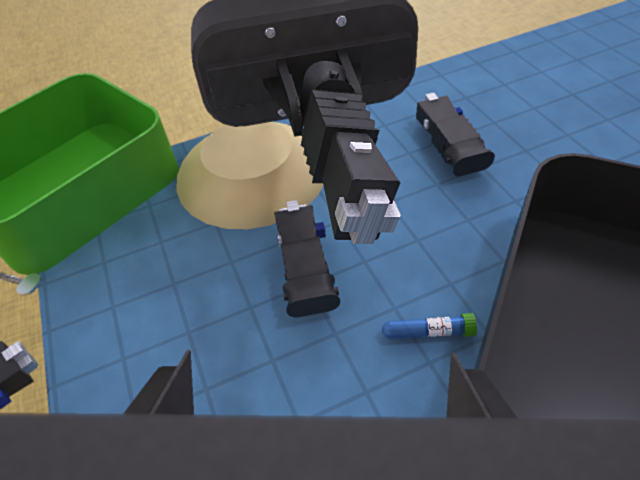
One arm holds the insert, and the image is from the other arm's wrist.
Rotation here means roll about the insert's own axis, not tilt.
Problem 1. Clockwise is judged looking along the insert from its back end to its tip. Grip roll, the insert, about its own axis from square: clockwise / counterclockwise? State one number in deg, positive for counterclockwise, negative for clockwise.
17
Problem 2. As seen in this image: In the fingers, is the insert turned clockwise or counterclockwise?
Clockwise
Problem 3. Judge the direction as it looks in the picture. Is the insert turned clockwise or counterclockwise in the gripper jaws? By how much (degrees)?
Clockwise, 17°
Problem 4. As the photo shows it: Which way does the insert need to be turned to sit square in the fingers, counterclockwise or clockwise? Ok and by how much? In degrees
Counterclockwise, 17°
